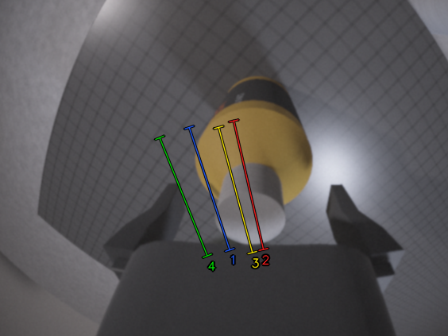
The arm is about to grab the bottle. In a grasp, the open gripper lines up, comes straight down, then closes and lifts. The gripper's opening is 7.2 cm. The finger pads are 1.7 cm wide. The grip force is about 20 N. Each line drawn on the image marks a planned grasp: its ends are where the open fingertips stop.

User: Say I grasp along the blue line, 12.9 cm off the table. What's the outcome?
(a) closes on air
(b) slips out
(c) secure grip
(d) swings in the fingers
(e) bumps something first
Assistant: b
